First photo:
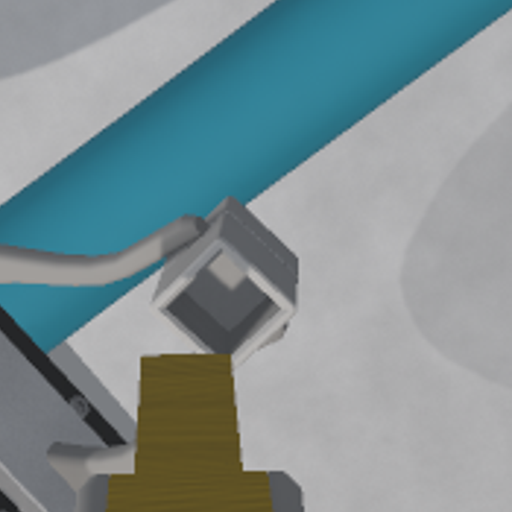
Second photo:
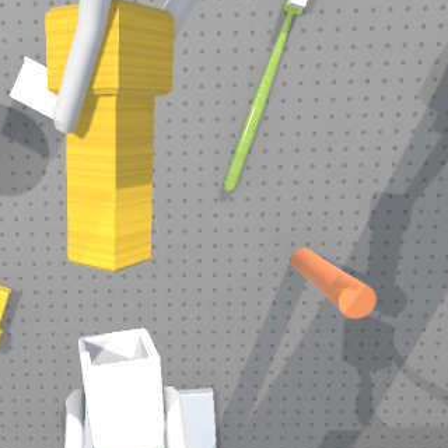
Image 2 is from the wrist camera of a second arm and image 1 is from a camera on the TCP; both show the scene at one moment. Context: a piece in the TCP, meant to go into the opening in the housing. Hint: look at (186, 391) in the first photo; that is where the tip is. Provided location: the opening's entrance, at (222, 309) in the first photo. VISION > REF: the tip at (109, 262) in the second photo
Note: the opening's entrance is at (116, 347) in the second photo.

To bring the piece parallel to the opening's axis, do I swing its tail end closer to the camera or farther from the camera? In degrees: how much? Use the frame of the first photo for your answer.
1.5° closer
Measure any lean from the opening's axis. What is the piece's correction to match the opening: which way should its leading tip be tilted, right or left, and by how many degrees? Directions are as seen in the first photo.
Right, 6.4 degrees
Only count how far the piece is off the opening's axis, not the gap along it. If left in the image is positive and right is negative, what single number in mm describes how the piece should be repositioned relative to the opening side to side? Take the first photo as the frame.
-3 mm
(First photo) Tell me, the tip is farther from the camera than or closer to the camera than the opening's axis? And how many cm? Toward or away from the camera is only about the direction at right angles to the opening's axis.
0.4 cm farther
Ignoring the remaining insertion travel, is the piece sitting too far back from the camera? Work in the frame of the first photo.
Yes.
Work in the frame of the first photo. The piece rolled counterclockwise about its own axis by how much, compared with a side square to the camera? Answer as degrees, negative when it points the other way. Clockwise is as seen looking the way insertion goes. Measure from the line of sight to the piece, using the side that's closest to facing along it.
0.0
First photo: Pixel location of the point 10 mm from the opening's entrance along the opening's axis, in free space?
(218, 335)
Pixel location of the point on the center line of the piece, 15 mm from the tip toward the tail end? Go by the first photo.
(188, 450)
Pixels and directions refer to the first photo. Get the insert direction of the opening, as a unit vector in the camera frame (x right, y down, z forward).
[0.11, -0.29, 0.95]
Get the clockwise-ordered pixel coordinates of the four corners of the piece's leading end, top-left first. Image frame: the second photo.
(73, 263), (106, 253), (145, 261), (114, 272)
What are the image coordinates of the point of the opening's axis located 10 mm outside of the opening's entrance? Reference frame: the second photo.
(112, 305)
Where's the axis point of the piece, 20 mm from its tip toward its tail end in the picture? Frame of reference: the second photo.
(110, 161)
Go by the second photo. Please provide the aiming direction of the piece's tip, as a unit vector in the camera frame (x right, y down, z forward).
[0.00, 0.96, 0.27]
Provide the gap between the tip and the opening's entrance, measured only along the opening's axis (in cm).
2.1
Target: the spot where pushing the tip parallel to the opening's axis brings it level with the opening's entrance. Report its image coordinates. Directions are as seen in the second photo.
(119, 357)
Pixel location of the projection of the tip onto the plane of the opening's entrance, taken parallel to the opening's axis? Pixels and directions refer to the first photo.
(200, 330)
